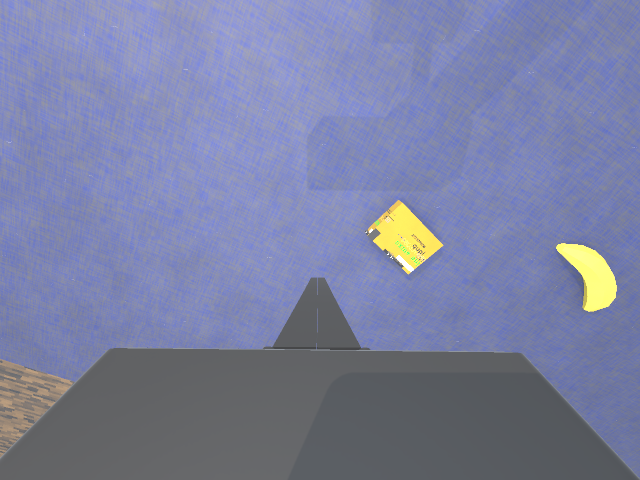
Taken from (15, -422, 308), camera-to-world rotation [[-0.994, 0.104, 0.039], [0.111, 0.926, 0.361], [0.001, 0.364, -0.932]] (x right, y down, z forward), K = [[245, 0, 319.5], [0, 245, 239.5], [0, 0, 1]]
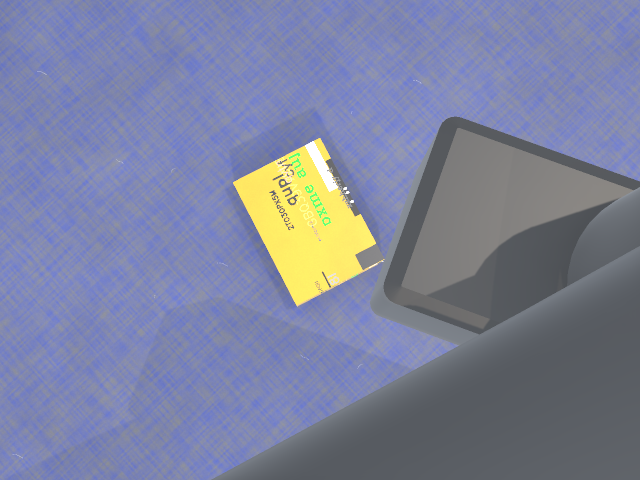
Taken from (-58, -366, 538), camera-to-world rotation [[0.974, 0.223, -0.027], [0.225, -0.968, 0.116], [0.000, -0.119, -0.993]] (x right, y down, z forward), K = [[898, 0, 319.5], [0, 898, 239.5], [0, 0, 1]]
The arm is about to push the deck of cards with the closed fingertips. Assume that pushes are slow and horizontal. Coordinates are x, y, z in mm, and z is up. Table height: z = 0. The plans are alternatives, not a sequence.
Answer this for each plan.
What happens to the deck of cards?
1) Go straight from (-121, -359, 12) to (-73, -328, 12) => It slides, and turns counterclockwise by about 20° (seen from above).
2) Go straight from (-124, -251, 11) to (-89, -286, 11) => It slides along with almost no turn.
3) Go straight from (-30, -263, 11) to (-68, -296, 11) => It slides, and turns clockwise by about 15° (seen from above).
